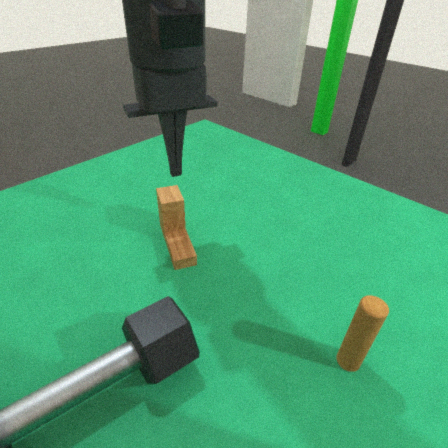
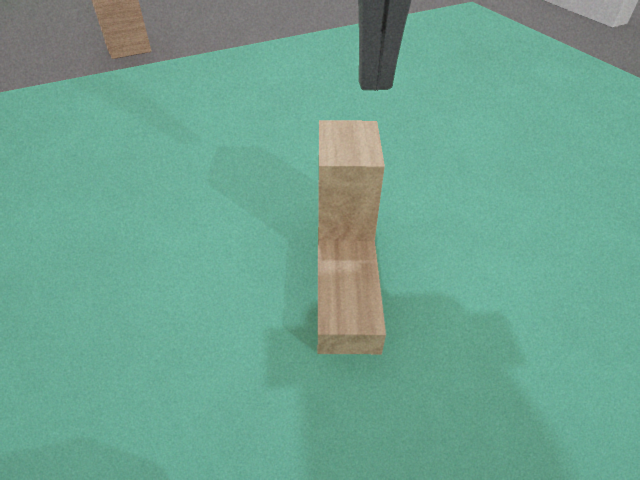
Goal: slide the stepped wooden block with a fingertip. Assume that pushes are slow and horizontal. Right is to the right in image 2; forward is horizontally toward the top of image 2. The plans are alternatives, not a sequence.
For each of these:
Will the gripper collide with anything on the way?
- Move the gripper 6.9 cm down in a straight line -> Yes
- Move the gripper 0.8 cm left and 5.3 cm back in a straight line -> No
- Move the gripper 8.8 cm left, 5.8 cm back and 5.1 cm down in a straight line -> No
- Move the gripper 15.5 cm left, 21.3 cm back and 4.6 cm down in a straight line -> No
